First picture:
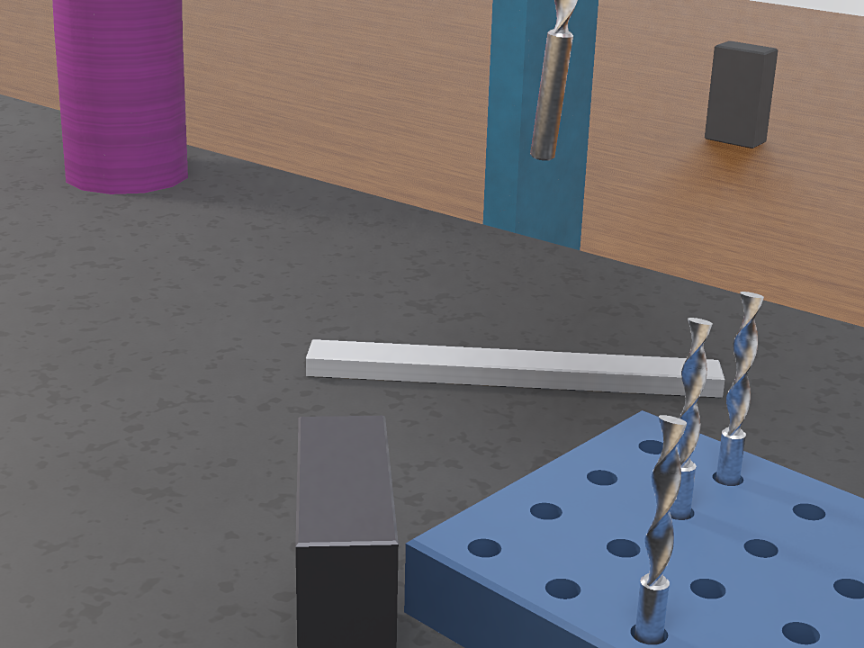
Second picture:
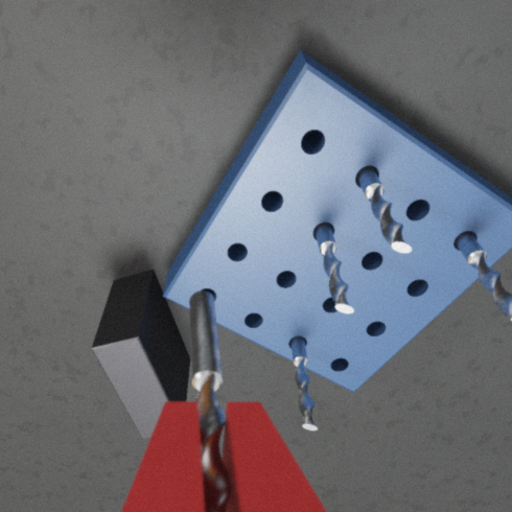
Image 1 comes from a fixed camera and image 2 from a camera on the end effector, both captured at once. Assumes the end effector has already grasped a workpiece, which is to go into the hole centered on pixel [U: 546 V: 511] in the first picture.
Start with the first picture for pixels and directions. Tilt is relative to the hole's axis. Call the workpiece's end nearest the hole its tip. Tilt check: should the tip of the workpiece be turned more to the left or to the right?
right

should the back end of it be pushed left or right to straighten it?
left

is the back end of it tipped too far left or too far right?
right

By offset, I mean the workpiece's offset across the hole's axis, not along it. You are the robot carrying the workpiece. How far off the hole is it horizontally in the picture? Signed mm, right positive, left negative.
-7.1 mm

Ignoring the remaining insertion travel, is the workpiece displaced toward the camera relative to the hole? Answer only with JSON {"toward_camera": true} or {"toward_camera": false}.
{"toward_camera": false}

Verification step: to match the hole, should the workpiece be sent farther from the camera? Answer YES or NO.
NO

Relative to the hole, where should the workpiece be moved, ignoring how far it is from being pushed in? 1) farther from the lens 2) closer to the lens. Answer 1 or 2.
2
